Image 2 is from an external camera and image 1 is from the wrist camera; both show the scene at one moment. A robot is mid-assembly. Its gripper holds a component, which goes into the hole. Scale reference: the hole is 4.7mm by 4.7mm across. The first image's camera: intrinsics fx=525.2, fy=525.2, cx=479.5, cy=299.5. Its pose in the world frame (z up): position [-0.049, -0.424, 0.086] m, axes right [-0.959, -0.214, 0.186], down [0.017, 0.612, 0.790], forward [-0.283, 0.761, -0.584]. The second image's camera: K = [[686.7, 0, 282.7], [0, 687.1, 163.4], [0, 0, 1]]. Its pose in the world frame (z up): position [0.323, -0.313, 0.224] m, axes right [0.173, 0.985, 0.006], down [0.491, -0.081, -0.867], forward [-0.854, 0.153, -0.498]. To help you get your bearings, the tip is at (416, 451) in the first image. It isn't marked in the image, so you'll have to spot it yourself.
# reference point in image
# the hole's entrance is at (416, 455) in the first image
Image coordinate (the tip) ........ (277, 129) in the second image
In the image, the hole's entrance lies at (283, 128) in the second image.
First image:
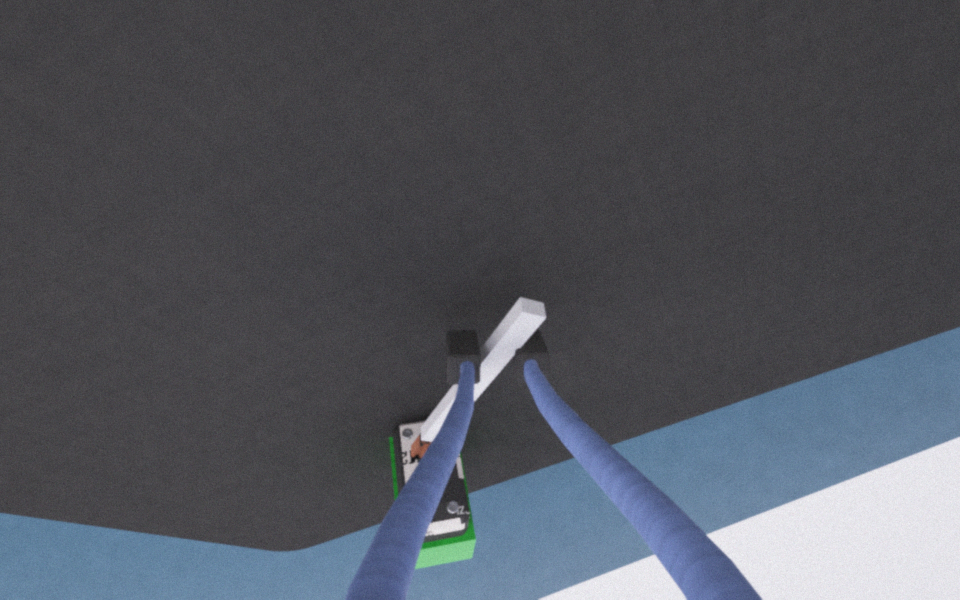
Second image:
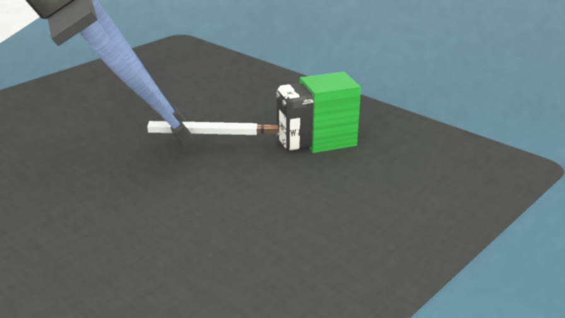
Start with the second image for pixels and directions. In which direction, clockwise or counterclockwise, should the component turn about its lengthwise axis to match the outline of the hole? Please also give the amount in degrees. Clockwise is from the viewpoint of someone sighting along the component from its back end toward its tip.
8° counterclockwise
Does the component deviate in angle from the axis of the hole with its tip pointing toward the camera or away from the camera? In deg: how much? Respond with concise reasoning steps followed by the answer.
If it were straight, the component would be seen about 73° from end-on
It's seen about 92° from end-on
Its back end leans 92 - 73 = 19° away from the camera, so its tip points toward the camera
Answer: 19° toward
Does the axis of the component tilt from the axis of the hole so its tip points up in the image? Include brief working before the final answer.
Tip at (277, 129)
50 mm back along its center line: (203, 127)
If it were straight, that would be at (204, 140)
The difference has a component of 13.2 px up in the image
At about 1.53 px/mm, that's 13.2 / 1.53 = 8.6 mm
Its back end leans asin(8.6 / 50) = 10° that way, so its tip points down in the image
Answer: no
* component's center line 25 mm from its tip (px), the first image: (441, 420)
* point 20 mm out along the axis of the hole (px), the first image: (414, 433)
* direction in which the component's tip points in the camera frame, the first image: [-0.41, 0.60, 0.69]
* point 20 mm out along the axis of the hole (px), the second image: (254, 133)
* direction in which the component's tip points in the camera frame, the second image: [1.00, 0.02, -0.03]
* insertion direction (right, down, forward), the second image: [0.94, -0.16, 0.29]
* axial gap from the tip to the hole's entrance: 3.9 mm
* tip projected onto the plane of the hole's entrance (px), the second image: (283, 128)
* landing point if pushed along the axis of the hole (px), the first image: (416, 455)
